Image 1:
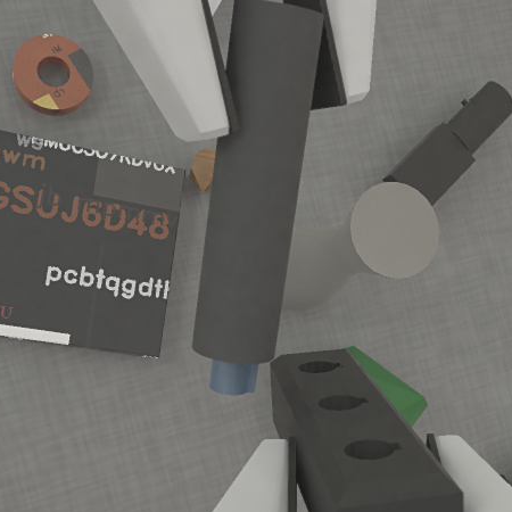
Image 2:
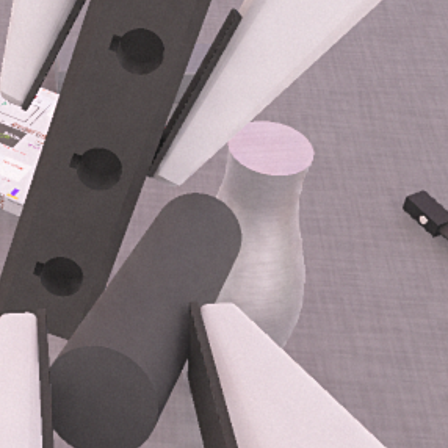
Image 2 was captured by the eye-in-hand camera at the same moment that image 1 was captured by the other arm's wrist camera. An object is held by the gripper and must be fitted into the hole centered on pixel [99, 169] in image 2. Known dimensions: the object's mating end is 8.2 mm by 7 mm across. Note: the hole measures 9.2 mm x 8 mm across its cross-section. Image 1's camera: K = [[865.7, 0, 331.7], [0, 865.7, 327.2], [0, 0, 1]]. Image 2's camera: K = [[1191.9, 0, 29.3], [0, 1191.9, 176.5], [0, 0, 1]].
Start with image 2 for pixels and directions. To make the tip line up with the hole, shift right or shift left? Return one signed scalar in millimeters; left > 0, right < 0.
+19.4

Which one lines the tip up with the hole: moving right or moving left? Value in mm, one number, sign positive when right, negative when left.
-19.4

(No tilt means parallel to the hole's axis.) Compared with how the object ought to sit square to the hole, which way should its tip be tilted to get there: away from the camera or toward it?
Toward it

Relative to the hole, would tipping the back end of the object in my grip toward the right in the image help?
Yes

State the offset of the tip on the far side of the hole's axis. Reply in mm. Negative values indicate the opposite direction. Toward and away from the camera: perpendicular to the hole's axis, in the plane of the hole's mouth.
+4.8

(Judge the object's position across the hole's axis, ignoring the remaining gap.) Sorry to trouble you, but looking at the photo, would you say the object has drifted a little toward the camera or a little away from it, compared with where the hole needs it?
away

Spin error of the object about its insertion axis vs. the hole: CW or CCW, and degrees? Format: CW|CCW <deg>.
CW 3

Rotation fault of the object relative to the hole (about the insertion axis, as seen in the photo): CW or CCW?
CW
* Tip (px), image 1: (228, 388)
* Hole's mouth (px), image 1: (339, 402)
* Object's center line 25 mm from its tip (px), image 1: (246, 251)
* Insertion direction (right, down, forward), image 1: [0.04, 0.96, 0.26]
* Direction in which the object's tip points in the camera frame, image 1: [-0.15, 0.96, 0.22]
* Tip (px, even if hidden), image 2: (205, 221)
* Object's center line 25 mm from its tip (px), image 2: (172, 277)
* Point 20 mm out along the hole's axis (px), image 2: (86, 216)
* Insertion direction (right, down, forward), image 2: [0.15, -0.38, 0.91]
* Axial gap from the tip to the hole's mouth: 4.4 mm
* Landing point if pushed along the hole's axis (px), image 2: (206, 211)
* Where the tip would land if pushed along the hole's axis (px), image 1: (230, 412)
